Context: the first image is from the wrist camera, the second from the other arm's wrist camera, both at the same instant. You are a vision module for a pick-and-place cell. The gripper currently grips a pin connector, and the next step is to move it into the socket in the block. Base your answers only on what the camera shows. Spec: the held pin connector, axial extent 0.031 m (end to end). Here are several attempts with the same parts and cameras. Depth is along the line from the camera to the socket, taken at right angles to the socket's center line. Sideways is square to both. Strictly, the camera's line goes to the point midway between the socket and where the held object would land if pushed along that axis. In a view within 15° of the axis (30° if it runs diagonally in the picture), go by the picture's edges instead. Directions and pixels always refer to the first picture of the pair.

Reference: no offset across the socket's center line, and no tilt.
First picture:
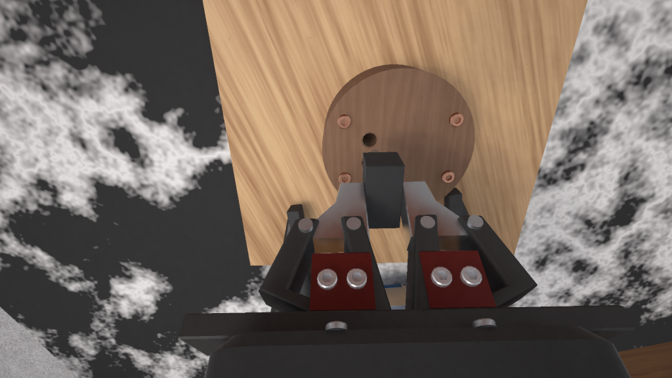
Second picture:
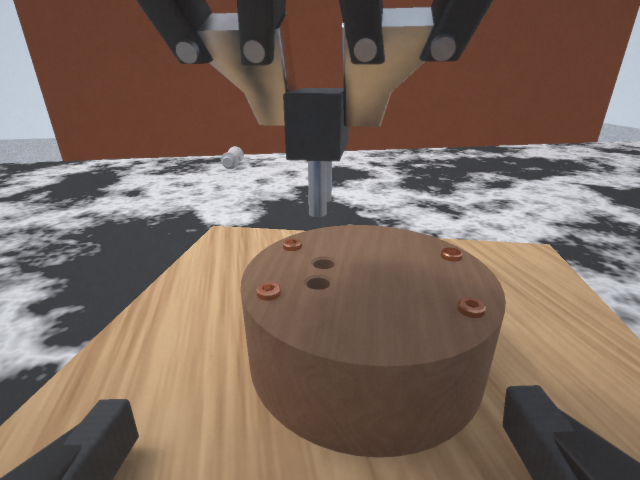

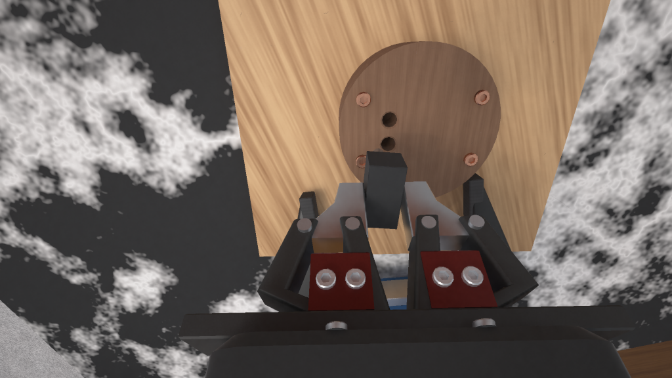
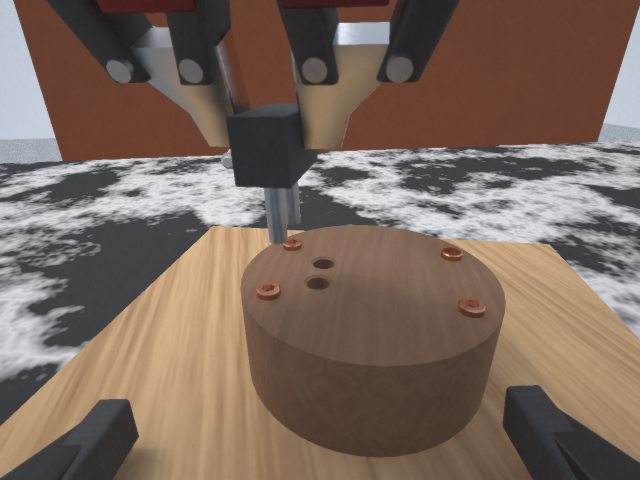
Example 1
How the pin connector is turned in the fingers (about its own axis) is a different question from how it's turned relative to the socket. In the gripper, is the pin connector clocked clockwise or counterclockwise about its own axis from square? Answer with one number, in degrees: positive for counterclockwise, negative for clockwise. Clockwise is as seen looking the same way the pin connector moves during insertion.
-4
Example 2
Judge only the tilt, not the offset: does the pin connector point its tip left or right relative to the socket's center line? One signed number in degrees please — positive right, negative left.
2
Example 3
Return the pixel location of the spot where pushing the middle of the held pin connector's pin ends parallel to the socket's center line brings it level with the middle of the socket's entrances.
(372, 153)
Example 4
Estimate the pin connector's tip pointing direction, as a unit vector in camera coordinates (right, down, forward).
[0.02, -0.46, 0.89]

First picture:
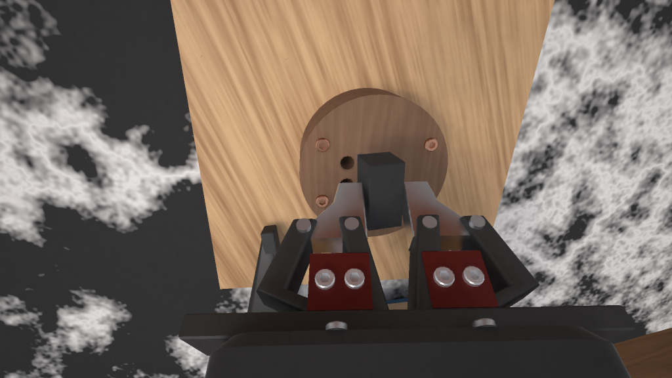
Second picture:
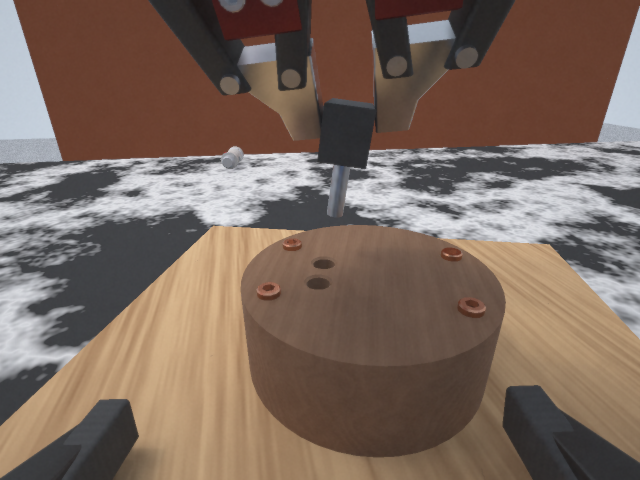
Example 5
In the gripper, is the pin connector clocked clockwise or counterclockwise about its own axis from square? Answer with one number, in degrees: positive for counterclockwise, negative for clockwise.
0
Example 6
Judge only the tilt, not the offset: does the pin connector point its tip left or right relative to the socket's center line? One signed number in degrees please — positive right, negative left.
-7
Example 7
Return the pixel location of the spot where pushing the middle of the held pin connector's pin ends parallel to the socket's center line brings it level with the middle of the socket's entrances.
(354, 158)
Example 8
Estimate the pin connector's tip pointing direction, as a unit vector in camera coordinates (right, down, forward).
[-0.23, -0.37, 0.90]

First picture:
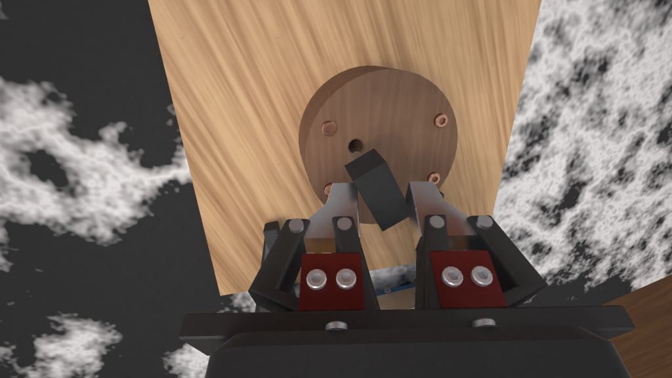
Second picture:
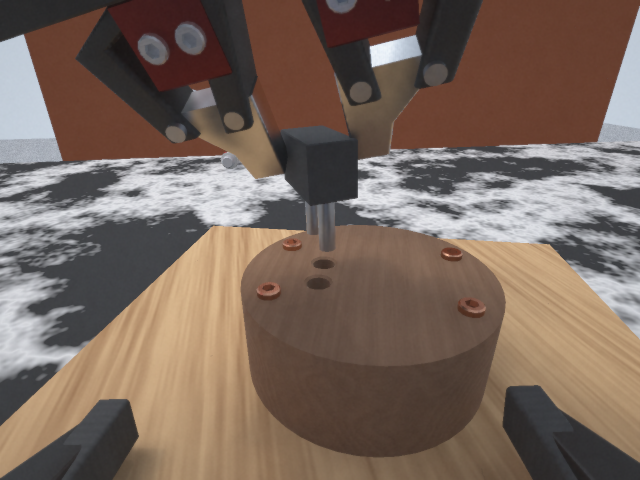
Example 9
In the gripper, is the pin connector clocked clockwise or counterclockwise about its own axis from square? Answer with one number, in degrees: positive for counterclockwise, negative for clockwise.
28
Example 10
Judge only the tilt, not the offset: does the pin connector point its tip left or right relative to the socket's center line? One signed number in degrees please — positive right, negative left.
2
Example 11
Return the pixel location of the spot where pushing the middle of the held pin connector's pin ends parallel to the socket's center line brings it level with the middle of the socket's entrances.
(355, 159)
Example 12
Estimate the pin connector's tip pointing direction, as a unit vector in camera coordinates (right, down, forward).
[-0.19, -0.44, 0.88]

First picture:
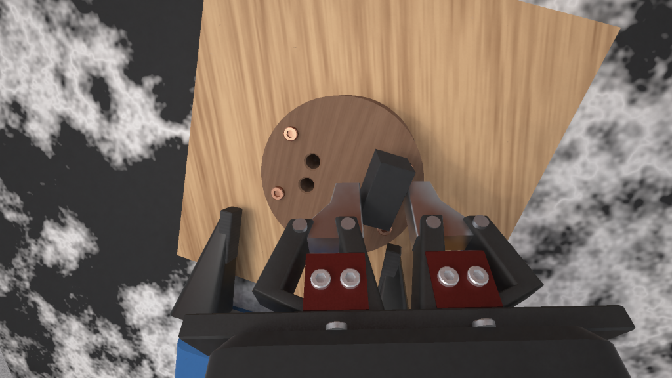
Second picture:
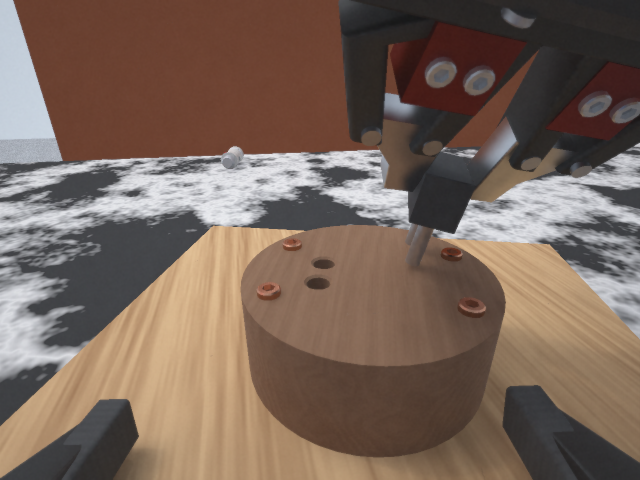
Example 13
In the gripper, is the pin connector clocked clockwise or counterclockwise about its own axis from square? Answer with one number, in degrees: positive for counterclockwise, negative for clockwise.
-18
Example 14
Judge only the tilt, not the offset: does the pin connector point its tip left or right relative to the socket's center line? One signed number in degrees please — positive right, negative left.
-10
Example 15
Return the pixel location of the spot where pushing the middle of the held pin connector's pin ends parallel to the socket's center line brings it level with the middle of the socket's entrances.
(375, 166)
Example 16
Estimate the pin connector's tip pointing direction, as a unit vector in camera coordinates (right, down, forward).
[-0.01, -0.44, 0.90]
